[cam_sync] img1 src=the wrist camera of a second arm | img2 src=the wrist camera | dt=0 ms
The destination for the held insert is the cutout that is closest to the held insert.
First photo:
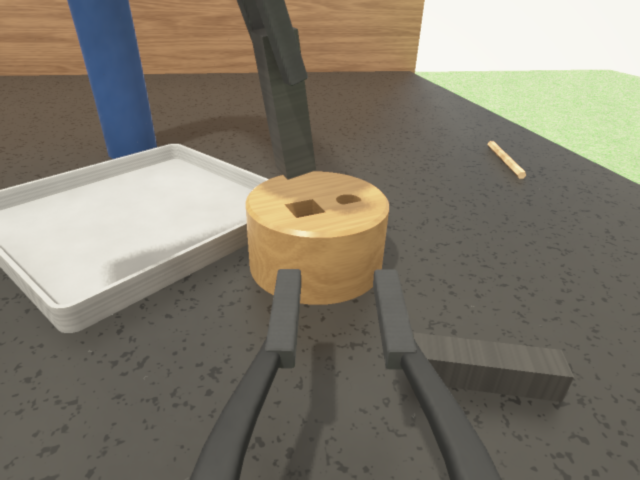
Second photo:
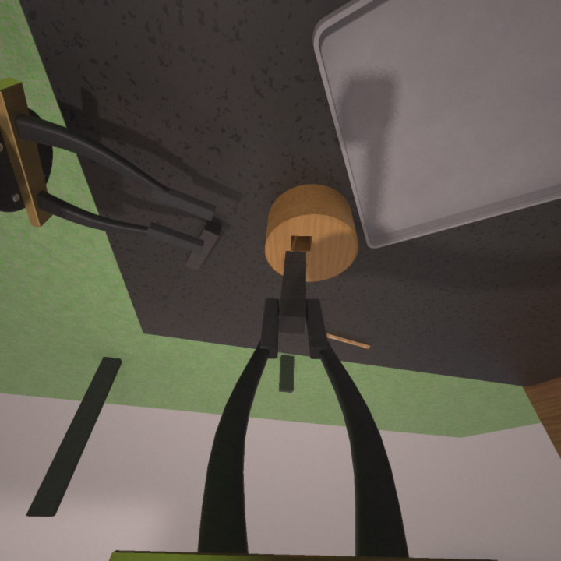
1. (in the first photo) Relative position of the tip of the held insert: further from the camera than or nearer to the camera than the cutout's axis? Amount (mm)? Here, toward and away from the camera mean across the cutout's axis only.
7 mm nearer

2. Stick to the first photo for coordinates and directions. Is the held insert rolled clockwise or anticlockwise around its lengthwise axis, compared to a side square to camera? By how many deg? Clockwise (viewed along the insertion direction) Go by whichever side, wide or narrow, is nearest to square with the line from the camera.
19 degrees anticlockwise

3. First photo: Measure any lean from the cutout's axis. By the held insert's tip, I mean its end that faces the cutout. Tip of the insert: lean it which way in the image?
Left

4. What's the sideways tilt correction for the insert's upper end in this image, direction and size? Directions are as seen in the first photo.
Right, 8°

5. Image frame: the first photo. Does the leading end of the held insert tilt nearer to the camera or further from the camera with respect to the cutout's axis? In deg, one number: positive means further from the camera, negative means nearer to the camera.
+6

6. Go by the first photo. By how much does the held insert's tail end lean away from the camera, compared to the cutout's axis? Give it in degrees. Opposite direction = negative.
-6

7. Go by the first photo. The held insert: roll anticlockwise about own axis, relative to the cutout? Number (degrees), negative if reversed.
0
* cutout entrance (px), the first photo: x=304, y=208
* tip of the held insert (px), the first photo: x=295, y=169
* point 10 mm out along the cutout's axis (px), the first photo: x=305, y=190
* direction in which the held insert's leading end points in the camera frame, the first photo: [0.11, 0.79, 0.60]
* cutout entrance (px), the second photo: x=301, y=243
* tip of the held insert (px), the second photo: x=295, y=259
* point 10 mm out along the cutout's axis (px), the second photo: x=301, y=252
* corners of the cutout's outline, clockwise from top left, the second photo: x=291, y=235, x=312, y=236, x=310, y=251, x=290, y=251
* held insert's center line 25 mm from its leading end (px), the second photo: x=294, y=281
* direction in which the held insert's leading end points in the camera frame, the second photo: [0.08, -0.66, 0.75]
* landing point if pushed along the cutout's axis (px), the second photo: x=295, y=237
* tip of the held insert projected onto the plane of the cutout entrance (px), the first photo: x=296, y=214
